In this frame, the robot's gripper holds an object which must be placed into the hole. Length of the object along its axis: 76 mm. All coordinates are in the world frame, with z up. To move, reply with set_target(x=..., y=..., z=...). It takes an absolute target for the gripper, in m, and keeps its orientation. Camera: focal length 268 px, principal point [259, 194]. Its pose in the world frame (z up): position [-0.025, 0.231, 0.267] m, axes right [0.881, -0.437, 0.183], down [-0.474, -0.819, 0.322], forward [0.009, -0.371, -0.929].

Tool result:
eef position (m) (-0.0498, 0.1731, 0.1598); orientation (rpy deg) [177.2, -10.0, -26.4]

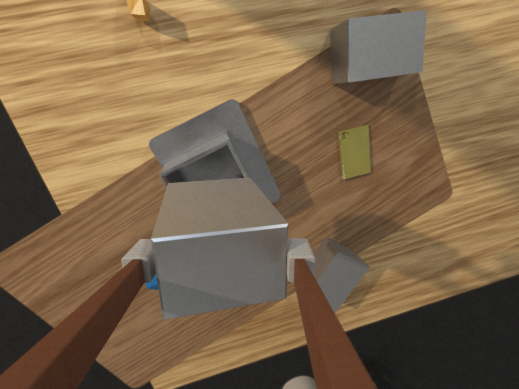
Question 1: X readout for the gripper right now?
-0.0498

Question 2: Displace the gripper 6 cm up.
set_target(x=-0.0498, y=0.1731, z=0.2198)
